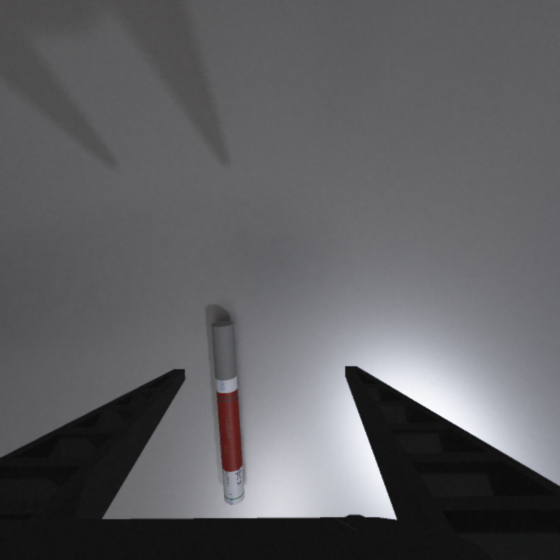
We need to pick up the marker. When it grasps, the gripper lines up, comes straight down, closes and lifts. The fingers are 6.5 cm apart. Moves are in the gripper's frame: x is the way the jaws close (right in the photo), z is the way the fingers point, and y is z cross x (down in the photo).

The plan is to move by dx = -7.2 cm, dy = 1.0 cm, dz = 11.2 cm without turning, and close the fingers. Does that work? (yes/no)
no
